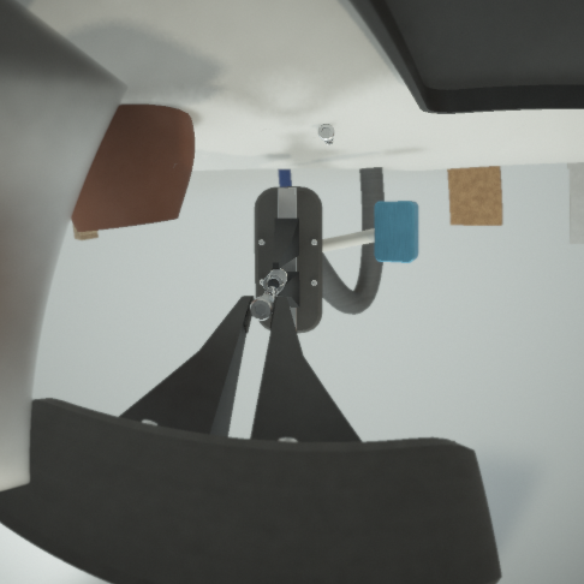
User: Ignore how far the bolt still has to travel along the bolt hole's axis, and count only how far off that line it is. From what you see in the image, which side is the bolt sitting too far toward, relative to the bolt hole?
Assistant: The right

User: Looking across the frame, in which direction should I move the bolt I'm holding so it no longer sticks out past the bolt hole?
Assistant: To the left.

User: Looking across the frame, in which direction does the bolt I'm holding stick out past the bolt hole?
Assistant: To the right.
